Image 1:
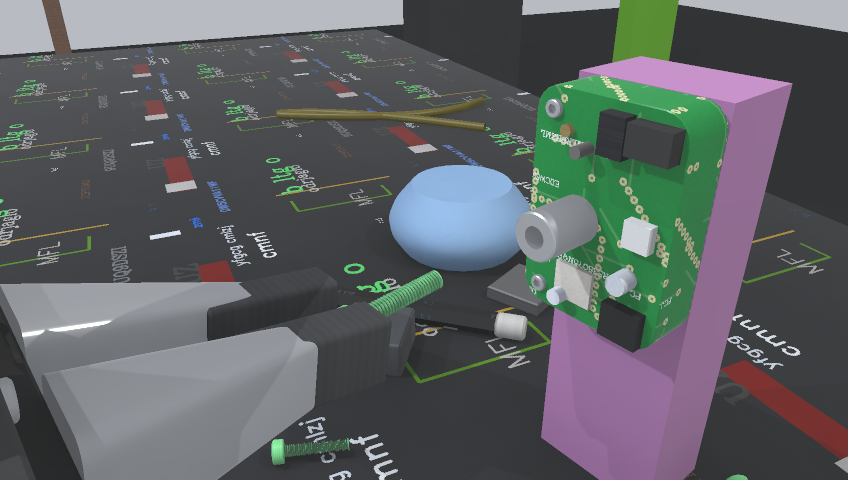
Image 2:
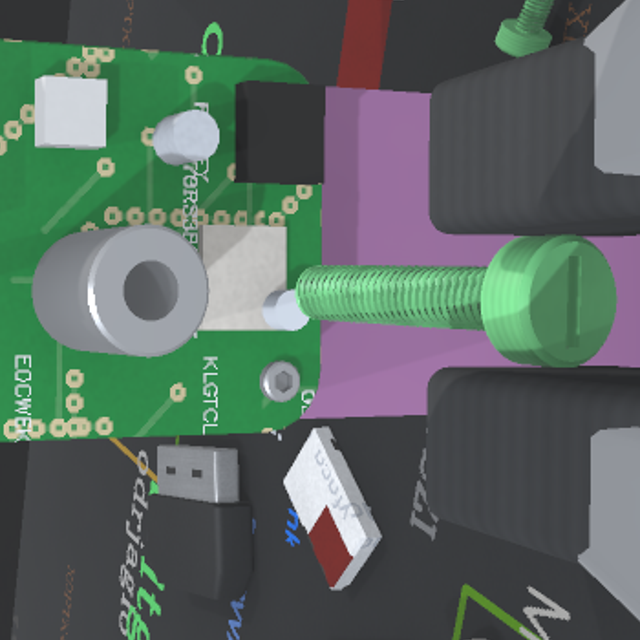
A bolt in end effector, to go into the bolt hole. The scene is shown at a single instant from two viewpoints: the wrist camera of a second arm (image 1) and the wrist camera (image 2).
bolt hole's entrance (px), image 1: x=534, y=237
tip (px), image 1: x=437, y=278
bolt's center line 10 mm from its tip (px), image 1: x=397, y=299
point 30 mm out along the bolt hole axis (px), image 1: x=433, y=281
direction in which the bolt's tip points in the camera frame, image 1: [0.78, -0.37, 0.50]
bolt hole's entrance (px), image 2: x=151, y=290
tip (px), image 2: x=316, y=292
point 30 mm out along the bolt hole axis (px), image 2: x=325, y=288
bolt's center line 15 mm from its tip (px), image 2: x=462, y=297
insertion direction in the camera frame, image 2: [-0.36, -0.02, 0.93]
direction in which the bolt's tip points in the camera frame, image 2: [-0.45, -0.05, 0.89]
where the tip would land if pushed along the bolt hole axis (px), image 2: x=150, y=293
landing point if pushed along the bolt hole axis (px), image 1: x=533, y=237
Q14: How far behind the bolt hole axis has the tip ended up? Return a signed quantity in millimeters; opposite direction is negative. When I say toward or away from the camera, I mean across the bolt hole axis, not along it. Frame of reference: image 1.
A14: 0.2
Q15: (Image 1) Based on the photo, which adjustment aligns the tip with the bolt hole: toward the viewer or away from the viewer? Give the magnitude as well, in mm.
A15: 0.2 mm toward
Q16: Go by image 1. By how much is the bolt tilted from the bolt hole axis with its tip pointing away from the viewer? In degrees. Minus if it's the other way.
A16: -4.7
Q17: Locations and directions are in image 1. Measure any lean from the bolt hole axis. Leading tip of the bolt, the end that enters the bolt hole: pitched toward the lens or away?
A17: Toward the lens
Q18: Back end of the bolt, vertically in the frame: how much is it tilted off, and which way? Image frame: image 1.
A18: 3.6°, down
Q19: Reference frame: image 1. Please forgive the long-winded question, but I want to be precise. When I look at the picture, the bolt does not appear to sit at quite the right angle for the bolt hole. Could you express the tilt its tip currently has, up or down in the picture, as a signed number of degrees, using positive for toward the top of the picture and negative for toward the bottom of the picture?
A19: +3.6°
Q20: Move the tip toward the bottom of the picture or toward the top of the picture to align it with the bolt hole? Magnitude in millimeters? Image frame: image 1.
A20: 0.2 mm down
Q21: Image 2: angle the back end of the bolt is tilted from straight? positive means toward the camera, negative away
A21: -5.7°
